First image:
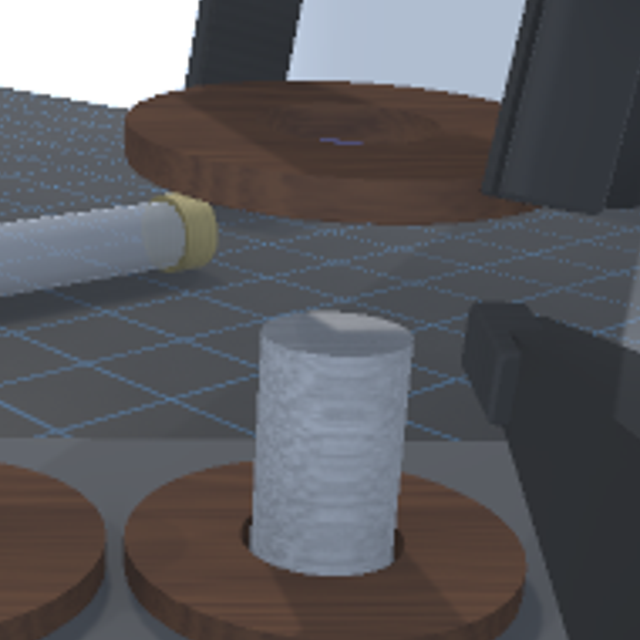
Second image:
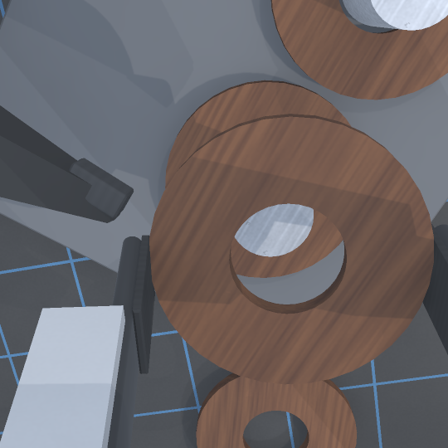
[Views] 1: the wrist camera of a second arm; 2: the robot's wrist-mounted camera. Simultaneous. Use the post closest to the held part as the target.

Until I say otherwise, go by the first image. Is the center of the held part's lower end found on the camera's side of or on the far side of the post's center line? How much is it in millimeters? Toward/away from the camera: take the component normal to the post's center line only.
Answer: 2 mm to the far side
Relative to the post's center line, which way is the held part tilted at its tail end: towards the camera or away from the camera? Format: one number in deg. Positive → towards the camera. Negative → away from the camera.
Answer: 4
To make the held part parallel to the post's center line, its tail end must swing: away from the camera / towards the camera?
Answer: away
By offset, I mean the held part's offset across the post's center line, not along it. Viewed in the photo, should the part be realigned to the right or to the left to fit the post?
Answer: Right
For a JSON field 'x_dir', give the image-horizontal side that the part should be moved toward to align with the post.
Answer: right
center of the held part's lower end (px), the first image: (344, 161)
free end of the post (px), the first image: (337, 333)
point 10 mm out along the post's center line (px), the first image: (342, 263)
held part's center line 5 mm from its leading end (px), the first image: (348, 123)
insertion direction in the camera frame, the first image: [-0.02, 0.93, 0.37]
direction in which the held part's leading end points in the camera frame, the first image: [-0.03, 0.90, 0.44]
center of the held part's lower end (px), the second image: (286, 252)
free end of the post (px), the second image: (271, 217)
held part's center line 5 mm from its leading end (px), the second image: (287, 260)
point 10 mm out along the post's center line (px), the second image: (273, 229)
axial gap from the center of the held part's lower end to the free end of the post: 23 mm
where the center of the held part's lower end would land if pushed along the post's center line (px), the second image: (279, 220)
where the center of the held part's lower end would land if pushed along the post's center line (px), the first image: (332, 328)
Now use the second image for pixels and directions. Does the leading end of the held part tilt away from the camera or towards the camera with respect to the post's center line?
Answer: away
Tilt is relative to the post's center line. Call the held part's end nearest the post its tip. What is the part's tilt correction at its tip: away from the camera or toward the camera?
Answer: The tip needs 3° toward the camera.
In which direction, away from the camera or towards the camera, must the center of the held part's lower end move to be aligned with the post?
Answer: towards
